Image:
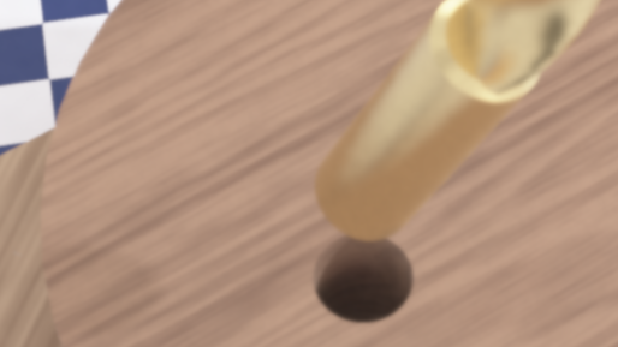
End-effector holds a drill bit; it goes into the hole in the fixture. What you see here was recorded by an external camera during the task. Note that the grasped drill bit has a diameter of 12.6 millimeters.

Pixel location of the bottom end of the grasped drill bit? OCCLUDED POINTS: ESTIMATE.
[361, 195]
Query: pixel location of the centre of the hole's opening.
[363, 277]
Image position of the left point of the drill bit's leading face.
[321, 190]
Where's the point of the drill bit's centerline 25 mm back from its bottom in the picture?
[431, 111]
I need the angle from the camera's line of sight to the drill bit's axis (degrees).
29.1
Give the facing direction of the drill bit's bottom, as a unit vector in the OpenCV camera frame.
[-0.32, 0.37, 0.87]
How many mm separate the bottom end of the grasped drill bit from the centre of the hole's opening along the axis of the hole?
19 mm
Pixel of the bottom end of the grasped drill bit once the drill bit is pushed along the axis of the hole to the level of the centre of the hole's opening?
[360, 265]
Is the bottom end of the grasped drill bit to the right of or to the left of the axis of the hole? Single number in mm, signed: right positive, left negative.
0
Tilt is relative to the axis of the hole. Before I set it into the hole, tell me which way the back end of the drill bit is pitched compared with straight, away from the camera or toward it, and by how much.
Toward the camera by 5.7°
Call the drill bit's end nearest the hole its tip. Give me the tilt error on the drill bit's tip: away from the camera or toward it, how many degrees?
Away from the camera, 5.7°
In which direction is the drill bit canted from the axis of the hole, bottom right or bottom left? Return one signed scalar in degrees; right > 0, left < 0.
-18.1
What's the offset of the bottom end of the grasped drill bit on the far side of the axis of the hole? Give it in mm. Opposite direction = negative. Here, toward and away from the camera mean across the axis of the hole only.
2
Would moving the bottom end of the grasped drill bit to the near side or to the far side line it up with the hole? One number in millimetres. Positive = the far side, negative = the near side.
-2
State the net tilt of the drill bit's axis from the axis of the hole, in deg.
18.9
